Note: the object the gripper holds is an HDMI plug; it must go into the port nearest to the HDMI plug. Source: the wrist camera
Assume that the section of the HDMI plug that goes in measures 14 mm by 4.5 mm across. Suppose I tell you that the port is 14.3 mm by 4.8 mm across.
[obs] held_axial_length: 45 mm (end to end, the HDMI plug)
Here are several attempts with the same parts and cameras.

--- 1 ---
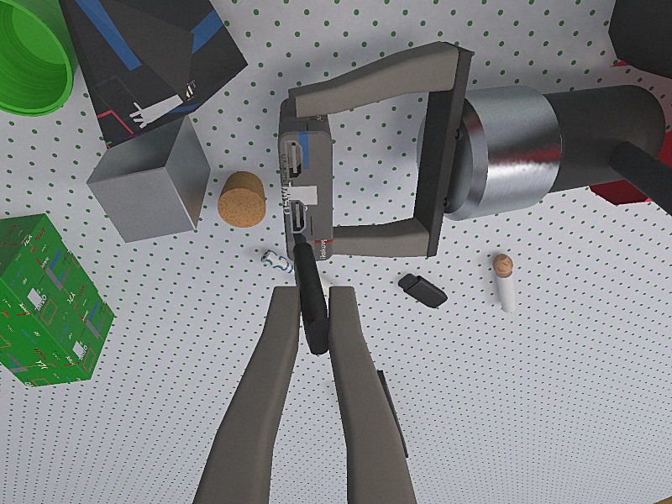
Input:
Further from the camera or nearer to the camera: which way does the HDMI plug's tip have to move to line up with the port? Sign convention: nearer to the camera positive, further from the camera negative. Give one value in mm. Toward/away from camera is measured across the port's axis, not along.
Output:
1.5
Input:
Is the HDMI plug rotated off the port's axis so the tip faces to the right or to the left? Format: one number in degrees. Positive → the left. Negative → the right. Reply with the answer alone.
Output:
7
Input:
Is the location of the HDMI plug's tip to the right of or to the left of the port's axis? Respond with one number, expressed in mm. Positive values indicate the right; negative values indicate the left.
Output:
0.6
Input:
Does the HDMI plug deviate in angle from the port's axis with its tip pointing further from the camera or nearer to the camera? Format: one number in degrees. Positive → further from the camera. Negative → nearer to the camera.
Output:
-2
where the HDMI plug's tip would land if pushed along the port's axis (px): (299, 219)
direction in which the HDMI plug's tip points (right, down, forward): [-0.19, -0.62, 0.76]

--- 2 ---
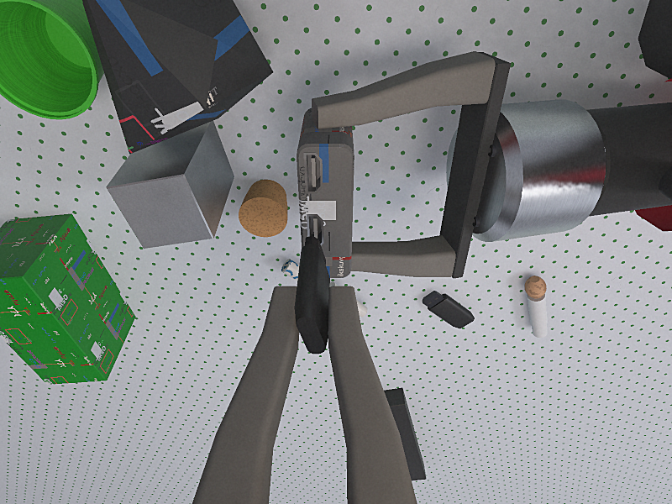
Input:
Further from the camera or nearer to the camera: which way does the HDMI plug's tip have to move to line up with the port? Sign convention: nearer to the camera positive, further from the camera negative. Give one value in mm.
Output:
2.9
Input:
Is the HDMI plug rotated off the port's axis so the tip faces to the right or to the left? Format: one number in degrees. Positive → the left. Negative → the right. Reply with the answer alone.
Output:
0
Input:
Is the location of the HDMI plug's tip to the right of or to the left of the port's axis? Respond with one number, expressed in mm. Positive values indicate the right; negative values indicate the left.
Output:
1.0
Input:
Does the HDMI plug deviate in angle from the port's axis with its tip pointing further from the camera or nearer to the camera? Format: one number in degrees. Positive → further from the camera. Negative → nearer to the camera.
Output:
1
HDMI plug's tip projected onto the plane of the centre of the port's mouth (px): (317, 238)
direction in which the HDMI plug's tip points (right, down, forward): [0.01, -0.58, 0.81]

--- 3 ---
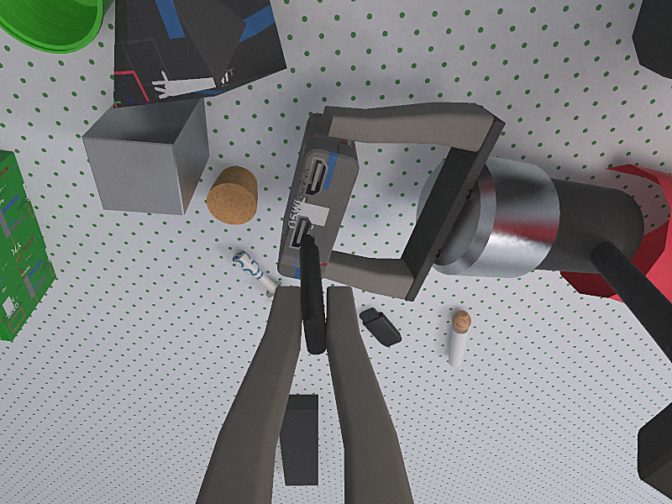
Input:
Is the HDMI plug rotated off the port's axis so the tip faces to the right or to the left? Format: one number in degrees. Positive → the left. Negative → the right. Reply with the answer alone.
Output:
3
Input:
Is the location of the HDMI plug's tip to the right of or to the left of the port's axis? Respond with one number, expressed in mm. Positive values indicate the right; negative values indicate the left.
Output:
3.6
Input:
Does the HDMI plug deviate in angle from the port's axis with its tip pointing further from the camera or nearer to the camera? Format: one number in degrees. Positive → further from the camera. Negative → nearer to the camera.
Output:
-1
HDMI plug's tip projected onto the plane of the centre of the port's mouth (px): (310, 233)
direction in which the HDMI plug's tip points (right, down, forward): [-0.08, -0.60, 0.79]

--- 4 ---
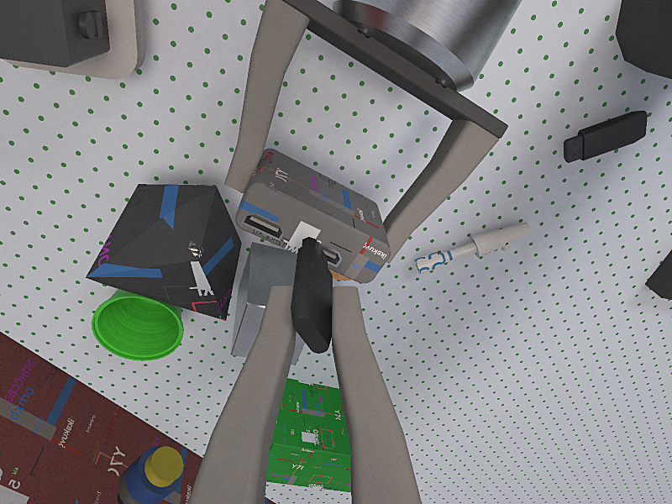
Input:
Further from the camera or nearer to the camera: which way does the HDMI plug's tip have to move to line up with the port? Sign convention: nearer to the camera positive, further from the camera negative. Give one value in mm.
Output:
-1.5
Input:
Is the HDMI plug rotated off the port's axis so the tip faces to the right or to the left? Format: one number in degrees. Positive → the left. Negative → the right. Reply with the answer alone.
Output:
-2
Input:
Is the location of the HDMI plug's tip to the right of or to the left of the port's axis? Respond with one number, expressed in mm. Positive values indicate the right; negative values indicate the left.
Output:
-2.5
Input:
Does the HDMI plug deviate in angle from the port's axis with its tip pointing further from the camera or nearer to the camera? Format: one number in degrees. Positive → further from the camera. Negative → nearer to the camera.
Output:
-4
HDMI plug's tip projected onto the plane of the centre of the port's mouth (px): (316, 249)
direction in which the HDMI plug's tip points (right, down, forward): [0.01, -0.58, 0.81]

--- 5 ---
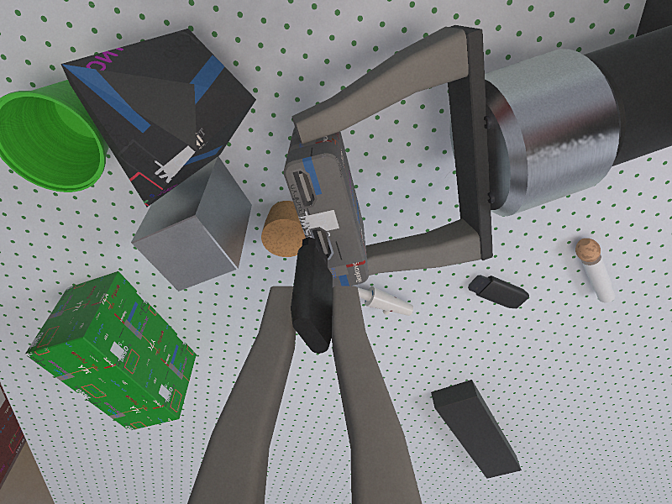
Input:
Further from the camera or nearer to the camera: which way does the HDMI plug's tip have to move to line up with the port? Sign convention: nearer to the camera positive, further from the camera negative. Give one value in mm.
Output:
-0.9
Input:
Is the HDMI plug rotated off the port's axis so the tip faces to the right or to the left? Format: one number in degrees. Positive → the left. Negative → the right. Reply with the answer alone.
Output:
0
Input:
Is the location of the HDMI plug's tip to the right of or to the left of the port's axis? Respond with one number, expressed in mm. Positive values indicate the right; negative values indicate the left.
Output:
-2.2
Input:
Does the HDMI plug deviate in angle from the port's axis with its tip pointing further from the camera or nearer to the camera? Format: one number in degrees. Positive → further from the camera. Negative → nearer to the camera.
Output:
0
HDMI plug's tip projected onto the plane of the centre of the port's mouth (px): (317, 241)
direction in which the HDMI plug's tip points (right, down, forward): [0.01, -0.58, 0.81]

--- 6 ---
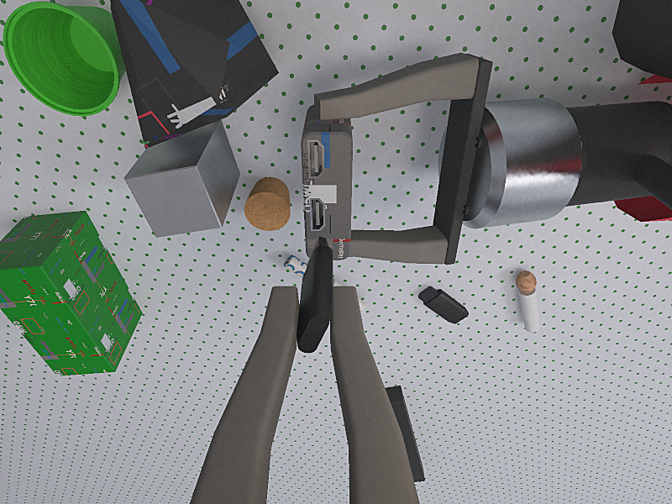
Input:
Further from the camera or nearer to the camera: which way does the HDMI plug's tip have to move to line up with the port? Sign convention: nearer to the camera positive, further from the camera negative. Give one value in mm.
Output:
2.0
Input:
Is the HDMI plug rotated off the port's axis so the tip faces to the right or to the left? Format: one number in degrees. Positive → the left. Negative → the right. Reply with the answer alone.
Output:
0
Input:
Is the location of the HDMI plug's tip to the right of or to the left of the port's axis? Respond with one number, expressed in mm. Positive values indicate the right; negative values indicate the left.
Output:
1.3
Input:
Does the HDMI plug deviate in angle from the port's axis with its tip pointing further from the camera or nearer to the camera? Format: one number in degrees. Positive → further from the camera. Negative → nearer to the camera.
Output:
0
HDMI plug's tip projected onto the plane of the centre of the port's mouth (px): (320, 219)
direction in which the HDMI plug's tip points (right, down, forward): [0.01, -0.56, 0.83]

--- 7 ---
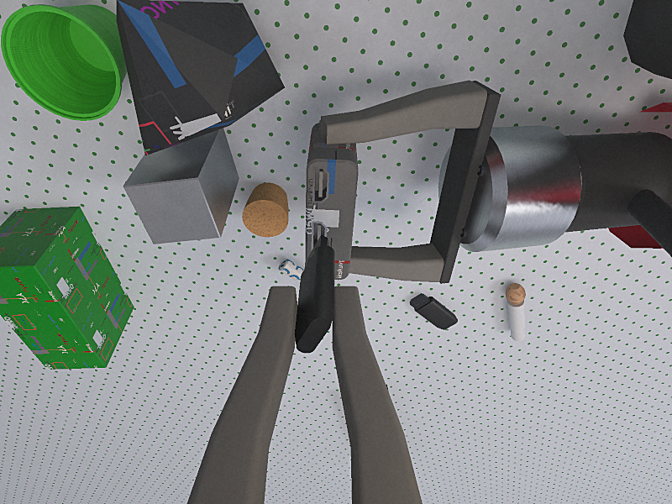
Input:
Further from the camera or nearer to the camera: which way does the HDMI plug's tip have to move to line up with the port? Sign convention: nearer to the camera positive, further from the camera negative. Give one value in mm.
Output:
-8.0
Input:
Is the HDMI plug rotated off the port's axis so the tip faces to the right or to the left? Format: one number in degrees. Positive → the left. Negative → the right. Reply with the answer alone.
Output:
0
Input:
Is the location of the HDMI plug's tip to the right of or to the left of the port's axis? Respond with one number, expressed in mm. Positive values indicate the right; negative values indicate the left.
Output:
0.0
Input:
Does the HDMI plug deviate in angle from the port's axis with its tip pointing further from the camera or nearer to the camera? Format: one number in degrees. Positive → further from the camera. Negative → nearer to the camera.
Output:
1
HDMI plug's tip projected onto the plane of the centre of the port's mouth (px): (320, 221)
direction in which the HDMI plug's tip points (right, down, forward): [0.01, -0.58, 0.81]

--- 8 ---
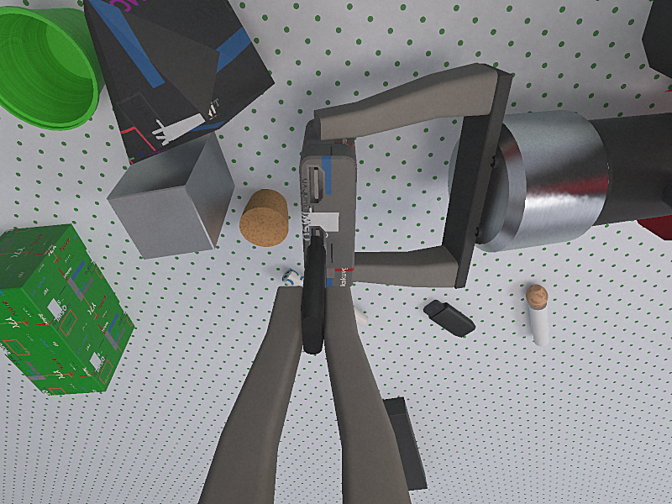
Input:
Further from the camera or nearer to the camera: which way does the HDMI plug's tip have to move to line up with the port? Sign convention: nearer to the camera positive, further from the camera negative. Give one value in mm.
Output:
0.0
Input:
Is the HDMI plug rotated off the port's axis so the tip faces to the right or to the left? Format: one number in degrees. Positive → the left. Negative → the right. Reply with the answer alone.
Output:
0
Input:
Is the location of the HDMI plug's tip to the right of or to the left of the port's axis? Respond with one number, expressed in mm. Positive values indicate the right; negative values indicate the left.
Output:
0.0
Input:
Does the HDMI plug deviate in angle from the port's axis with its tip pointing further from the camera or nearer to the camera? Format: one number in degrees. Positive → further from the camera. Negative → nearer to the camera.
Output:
0
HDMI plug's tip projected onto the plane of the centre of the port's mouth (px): (317, 243)
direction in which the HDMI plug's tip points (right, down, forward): [0.01, -0.58, 0.81]
